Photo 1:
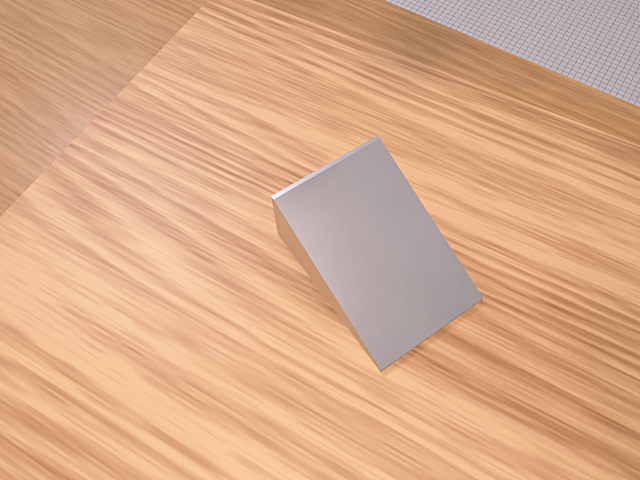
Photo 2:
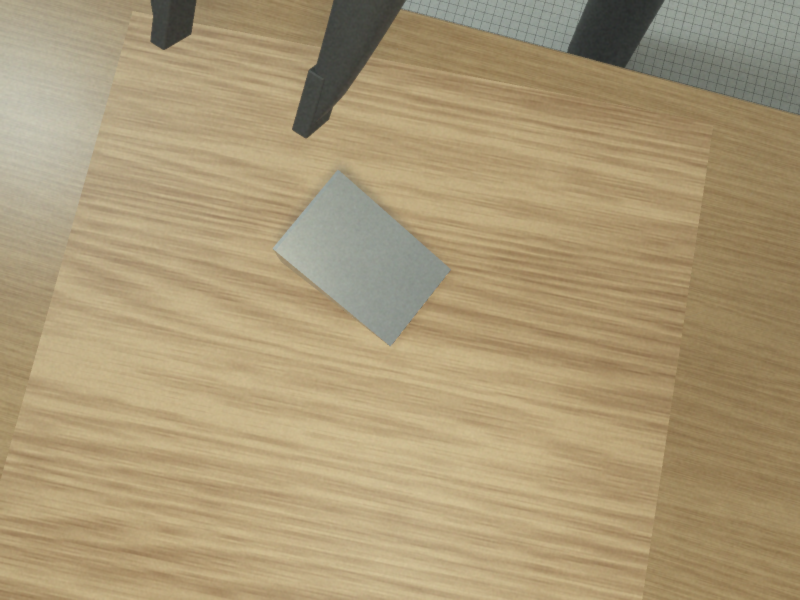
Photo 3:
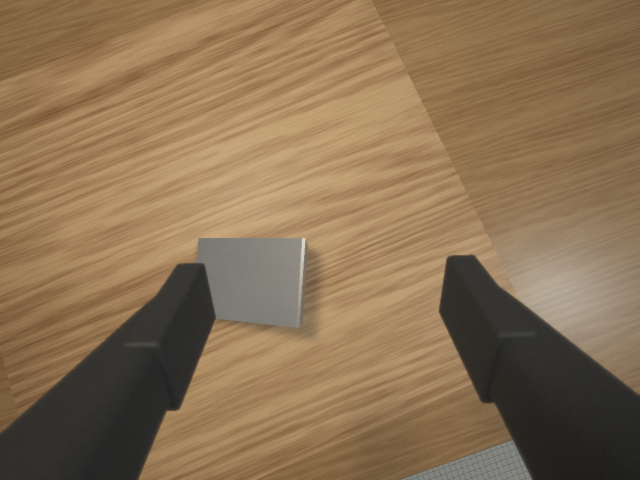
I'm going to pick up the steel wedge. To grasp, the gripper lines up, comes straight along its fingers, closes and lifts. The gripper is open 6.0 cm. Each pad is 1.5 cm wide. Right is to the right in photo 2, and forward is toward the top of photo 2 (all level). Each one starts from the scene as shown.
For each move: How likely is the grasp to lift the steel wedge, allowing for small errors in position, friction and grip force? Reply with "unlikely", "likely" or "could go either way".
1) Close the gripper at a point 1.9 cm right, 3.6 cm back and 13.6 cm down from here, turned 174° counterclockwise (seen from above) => unlikely
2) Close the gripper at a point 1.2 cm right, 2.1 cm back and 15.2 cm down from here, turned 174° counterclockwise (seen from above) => unlikely
